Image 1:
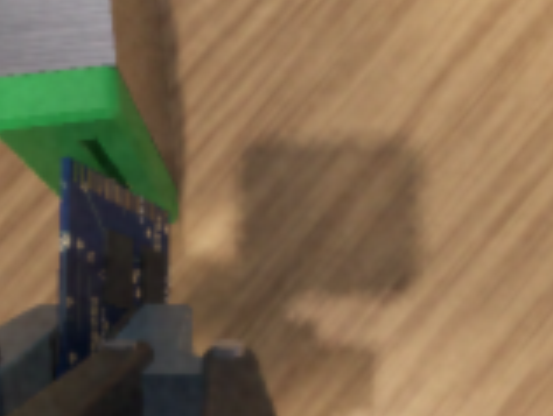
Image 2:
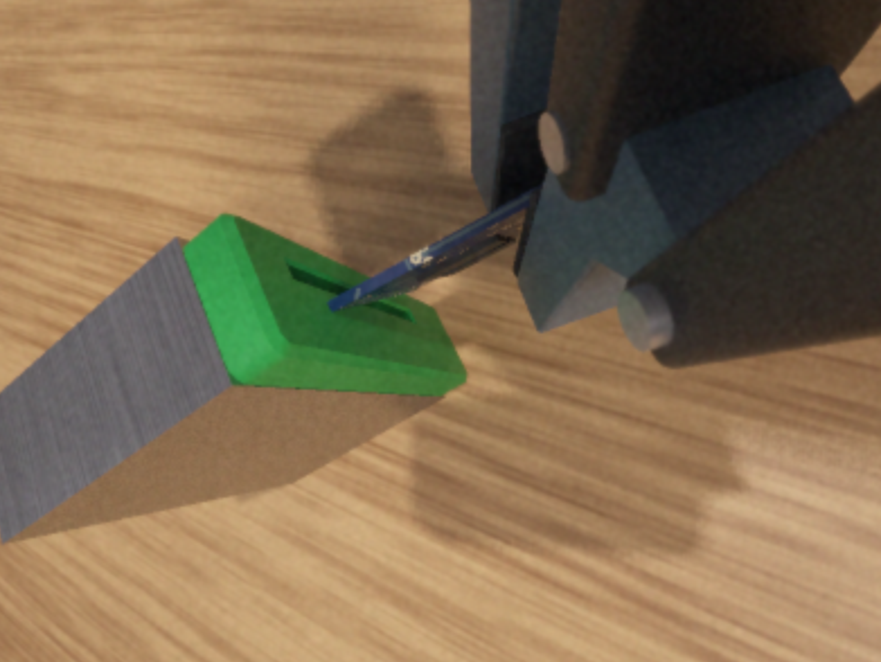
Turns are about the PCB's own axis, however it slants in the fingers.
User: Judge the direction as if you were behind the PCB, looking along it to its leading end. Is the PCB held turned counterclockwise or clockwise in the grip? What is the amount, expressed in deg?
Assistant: 18 deg counterclockwise
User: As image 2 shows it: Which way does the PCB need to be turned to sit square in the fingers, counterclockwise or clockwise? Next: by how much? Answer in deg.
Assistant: 18 deg clockwise
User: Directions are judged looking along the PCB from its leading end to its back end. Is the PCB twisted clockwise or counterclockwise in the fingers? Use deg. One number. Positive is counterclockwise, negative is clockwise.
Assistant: -18
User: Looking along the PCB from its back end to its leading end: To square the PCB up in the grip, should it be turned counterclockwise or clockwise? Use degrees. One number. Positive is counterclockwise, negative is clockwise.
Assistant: -18
